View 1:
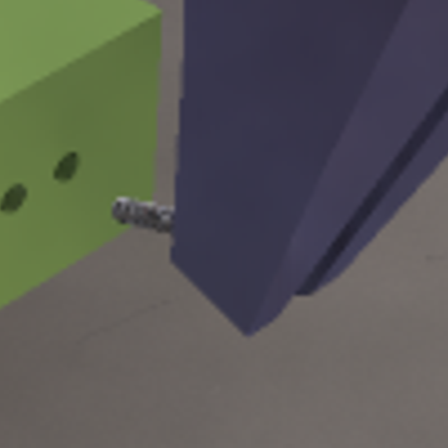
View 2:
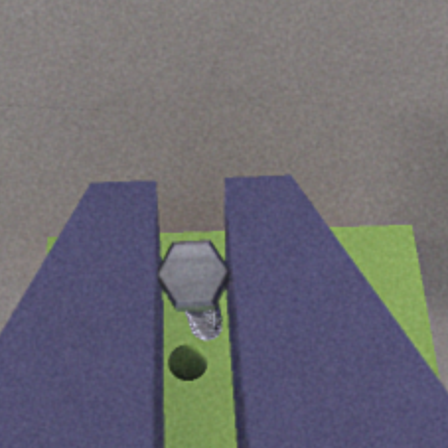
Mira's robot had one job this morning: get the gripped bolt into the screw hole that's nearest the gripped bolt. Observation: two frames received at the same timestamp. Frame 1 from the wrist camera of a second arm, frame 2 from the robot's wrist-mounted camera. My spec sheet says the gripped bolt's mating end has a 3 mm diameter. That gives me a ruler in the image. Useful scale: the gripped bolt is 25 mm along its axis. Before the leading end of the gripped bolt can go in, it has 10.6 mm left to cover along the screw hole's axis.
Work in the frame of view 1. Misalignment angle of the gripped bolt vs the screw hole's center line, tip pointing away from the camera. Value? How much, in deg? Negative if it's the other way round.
12
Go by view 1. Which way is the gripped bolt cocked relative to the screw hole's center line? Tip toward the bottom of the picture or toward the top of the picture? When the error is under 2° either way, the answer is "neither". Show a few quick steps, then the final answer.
Tip at (119, 209)
10 mm back along its center line: (185, 225)
If it were straight, that would be at (184, 250)
The difference has a component of 22.0 px toward the top of the picture
At about 9.14 px/mm, that's 22.0 / 9.14 = 2.4 mm
Its back end leans asin(2.4 / 10) = 14° that way, so its tip points toward the bottom of the picture
Final answer: Down
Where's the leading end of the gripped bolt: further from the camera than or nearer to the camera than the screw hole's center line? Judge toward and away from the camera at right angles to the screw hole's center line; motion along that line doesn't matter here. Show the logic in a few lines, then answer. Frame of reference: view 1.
View 1: tip at (119, 209), screw hole at (66, 168)
View 2: tip at (206, 325), screw hole at (187, 362)
Let g be the gap along the axis, d the offset away from view 1's camera, and s the offset downward in view 1
s ≈ 0.7 mm
In view 1 it looks 7.6 mm out along the axis: 0.83 g + 0.56 d = 7.6
In view 2 it looks 1.9 mm across the axis (right is positive): -0.65 d + 0.76 s = 1.9
Solving: g = 10.6 mm, d = -2.1 mm
Final answer: Nearer
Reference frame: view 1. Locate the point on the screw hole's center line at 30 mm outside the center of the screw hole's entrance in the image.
(260, 291)
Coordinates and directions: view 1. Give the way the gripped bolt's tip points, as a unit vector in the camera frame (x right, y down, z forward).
[-0.60, -0.19, 0.77]
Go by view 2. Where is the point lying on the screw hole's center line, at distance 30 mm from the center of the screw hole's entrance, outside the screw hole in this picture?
(178, 199)
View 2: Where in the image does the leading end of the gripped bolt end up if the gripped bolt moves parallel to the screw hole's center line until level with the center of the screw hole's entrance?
(207, 372)
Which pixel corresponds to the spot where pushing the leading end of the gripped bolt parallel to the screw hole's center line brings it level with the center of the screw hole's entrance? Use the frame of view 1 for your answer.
(54, 167)
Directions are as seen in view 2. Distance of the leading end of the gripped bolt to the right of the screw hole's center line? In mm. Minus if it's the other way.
2.0
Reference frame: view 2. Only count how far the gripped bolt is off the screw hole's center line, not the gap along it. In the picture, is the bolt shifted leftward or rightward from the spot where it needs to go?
It's shifted rightward.
